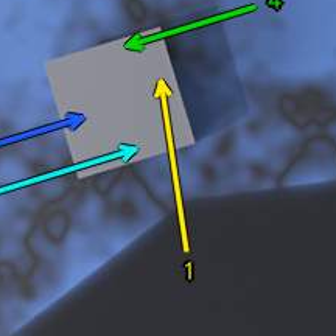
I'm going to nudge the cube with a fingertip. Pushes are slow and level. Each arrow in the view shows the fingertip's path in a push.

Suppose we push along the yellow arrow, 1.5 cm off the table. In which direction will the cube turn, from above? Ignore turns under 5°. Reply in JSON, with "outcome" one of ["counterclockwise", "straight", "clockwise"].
{"outcome": "counterclockwise"}
